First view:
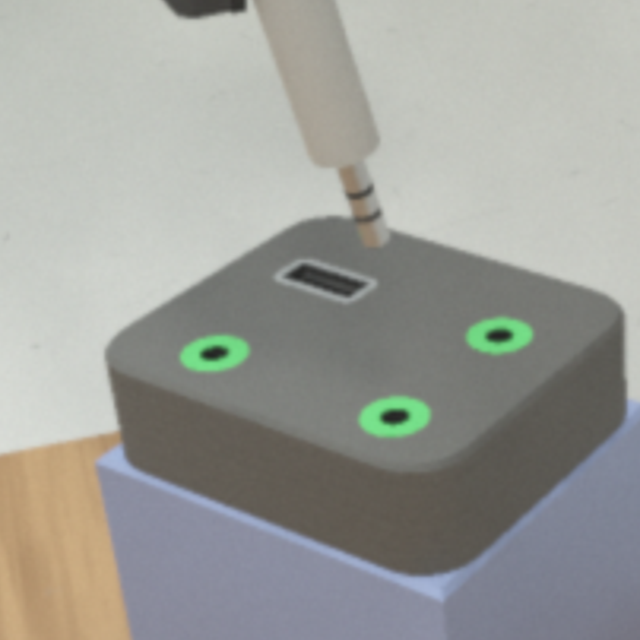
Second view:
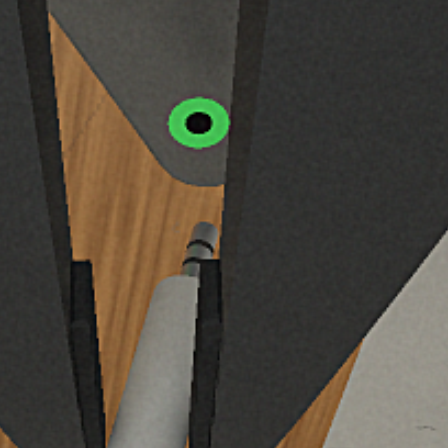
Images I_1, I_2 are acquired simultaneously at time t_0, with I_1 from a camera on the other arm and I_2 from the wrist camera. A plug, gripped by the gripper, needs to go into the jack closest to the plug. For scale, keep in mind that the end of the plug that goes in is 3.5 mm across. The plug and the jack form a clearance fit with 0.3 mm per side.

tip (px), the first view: (377, 242)
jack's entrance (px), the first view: (394, 417)
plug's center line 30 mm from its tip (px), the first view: (304, 28)
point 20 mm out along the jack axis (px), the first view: (381, 282)
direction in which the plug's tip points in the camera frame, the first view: [0.16, 0.76, 0.63]
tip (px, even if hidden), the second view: (205, 229)
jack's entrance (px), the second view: (198, 123)
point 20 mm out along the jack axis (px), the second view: (204, 203)
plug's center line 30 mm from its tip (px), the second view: (160, 393)
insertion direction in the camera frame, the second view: [0.00, -0.78, 0.62]
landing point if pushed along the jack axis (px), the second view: (198, 123)
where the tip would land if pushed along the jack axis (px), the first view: (395, 417)
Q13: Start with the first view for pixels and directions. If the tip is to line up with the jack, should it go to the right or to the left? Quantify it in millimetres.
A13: 0.0 mm
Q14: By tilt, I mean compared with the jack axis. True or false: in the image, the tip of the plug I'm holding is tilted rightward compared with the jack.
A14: True
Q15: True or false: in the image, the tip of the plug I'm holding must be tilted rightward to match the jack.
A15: False
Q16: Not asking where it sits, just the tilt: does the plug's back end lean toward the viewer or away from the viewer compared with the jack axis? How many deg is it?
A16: toward, 6.0°
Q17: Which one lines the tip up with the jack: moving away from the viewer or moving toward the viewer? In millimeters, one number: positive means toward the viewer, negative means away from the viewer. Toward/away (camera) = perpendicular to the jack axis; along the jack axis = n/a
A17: 0.0
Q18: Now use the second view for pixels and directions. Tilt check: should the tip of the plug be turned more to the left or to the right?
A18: left
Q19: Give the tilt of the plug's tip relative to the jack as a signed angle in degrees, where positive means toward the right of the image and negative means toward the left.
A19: +12.4°
